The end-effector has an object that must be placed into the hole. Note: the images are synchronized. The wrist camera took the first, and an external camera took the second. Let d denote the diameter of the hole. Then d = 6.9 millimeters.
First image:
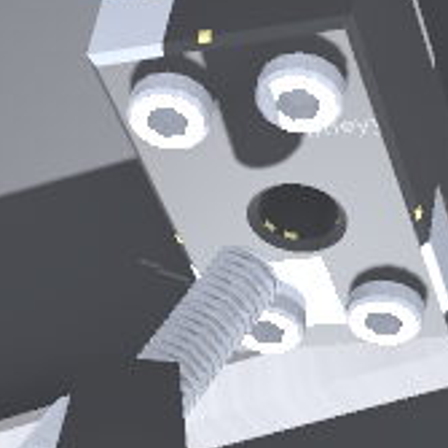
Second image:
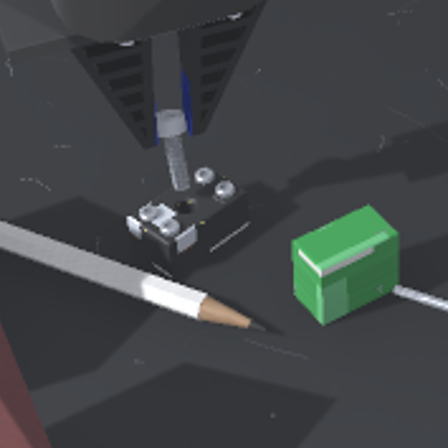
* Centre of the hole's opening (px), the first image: (296, 218)
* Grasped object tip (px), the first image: (249, 271)
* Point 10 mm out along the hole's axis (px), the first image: (278, 313)
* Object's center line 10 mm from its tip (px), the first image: (186, 354)
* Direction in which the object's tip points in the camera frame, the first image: [0.54, -0.71, 0.46]
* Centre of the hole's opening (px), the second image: (186, 205)
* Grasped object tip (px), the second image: (181, 187)
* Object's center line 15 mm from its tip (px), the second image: (173, 146)
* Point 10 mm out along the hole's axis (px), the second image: (183, 184)
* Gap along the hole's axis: 6 mm
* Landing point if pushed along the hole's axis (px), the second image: (183, 200)
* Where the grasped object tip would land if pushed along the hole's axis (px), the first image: (261, 212)
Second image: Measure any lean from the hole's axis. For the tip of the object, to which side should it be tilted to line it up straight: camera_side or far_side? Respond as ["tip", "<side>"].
["tip", "far_side"]
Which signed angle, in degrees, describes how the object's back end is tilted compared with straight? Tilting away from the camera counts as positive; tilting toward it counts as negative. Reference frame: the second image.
+20°
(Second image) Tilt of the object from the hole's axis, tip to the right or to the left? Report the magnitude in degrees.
5 deg right
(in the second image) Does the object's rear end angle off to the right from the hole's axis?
No
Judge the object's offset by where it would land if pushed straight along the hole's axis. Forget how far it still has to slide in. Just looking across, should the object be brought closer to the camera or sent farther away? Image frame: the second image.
closer
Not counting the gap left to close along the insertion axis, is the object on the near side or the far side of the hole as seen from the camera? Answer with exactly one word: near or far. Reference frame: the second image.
far
